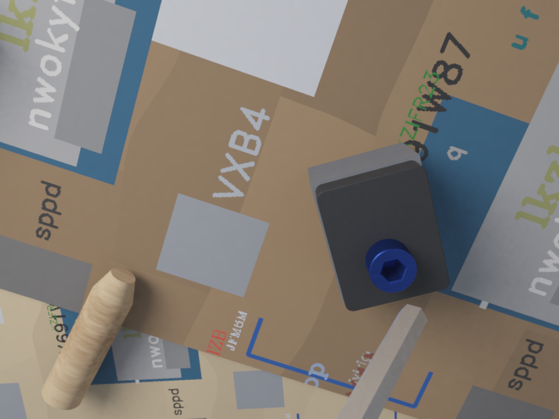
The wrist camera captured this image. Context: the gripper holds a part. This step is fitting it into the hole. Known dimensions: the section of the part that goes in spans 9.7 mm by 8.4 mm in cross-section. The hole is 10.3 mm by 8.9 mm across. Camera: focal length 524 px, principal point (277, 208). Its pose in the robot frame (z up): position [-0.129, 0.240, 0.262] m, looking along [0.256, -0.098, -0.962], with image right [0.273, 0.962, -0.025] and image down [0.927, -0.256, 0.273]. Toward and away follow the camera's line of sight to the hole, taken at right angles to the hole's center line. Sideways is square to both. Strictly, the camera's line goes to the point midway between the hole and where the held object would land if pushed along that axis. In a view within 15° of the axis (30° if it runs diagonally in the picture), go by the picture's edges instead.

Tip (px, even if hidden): (413, 315)
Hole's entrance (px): (393, 271)
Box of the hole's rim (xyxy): [381, 260, 405, 282]
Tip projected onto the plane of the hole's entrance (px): (392, 270)
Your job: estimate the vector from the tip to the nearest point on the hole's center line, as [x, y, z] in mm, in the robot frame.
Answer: [0.6, 0.3, 0.0]
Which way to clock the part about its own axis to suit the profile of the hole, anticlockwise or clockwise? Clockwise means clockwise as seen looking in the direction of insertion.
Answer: Anticlockwise
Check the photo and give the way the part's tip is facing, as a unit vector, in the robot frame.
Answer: [-0.03, 0.51, -0.86]
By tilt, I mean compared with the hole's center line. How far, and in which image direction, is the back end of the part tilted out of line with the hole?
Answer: 30° to the left
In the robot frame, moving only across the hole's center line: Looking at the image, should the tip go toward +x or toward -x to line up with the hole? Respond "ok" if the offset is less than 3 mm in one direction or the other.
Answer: ok
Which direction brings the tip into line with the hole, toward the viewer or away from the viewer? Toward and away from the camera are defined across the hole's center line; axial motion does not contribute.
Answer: Away
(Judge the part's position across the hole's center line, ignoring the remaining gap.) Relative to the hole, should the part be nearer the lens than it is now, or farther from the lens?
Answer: Farther
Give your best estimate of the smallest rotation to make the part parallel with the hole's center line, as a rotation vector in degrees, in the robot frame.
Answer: [-31, -2, 0]
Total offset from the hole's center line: 0.7 mm
